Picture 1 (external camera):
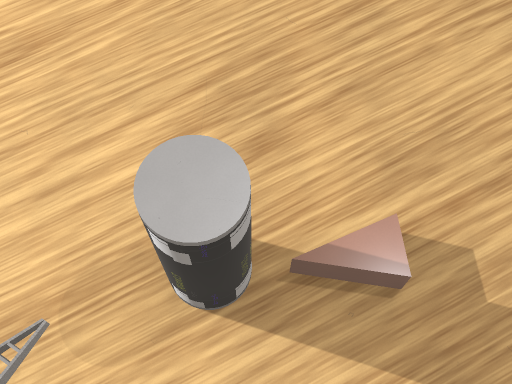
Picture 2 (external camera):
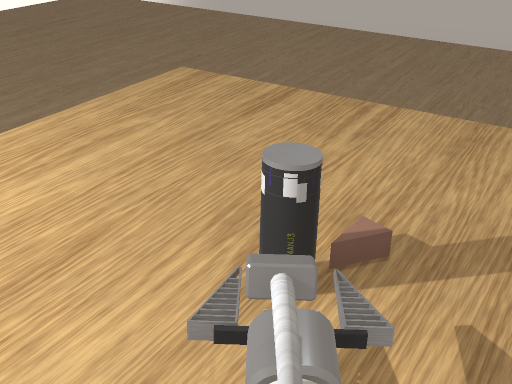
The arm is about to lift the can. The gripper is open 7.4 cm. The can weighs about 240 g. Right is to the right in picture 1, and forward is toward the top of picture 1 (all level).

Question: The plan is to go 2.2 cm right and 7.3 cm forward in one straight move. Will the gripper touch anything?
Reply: Yes.
